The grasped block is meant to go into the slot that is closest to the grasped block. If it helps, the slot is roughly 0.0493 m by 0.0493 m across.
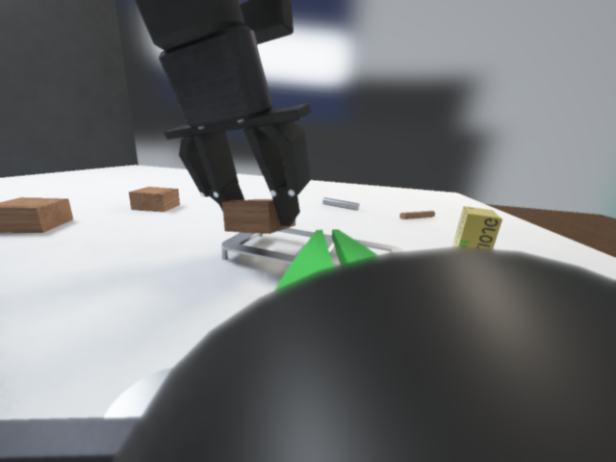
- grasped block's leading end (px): [262, 228]
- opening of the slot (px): [279, 239]
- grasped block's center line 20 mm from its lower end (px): [260, 205]
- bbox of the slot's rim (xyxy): [241, 227, 311, 254]
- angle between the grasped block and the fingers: 25 degrees
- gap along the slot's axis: 14 mm
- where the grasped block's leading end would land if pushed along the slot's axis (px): [261, 243]

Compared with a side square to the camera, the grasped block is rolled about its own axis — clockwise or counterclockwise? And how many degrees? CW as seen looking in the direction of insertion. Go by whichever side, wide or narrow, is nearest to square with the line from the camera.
clockwise, 35 degrees

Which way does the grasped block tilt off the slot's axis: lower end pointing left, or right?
right

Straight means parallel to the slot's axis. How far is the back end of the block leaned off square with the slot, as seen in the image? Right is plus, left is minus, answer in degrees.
-4°

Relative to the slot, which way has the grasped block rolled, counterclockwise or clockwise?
clockwise

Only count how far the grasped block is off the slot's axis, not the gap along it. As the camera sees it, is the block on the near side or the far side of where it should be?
the near side

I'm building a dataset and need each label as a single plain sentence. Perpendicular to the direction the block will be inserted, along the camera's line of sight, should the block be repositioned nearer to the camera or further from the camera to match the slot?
It should be repositioned further from the camera.

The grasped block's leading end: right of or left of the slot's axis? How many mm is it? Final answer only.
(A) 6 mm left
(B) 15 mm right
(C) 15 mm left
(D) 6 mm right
C

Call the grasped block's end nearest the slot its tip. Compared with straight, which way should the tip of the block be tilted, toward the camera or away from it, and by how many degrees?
Away from the camera, 10°
